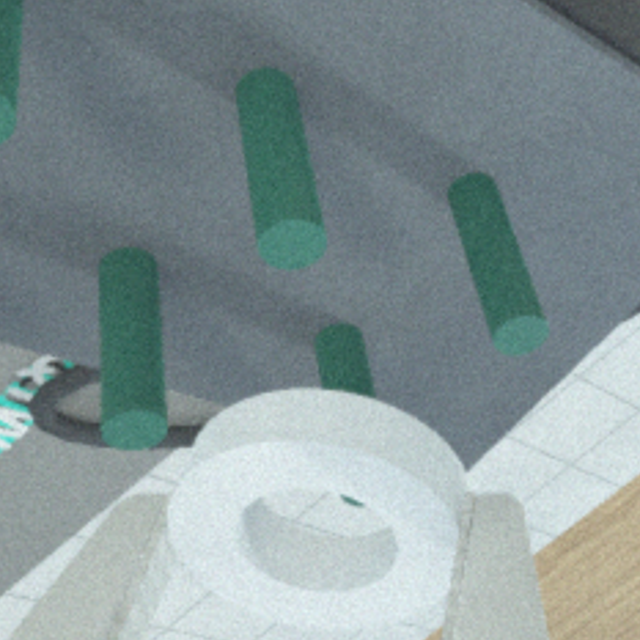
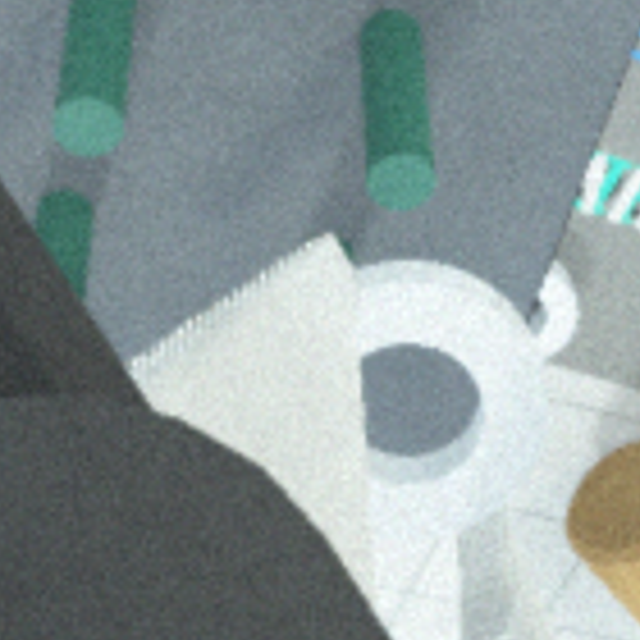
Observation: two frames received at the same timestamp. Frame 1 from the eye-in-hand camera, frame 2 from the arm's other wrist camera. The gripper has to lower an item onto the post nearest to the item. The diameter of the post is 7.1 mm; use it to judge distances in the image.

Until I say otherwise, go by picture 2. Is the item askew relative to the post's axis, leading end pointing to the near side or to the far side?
Far side
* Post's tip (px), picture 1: (292, 245)
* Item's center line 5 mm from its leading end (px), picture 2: (407, 409)
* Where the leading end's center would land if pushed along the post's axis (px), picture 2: (392, 184)
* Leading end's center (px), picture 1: (332, 487)
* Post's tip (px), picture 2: (401, 182)
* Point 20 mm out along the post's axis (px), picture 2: (411, 308)
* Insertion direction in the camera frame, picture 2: [-0.01, -0.67, 0.74]
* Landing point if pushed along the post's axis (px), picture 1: (291, 251)
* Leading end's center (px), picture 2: (407, 388)
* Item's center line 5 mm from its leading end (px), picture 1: (320, 531)
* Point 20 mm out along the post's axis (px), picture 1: (317, 386)

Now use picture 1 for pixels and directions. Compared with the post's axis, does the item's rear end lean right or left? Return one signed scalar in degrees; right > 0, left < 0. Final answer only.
-19

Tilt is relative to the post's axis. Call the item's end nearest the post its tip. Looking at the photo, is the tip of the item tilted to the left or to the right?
To the right.

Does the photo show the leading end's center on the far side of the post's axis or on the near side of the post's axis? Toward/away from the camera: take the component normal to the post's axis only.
Far side
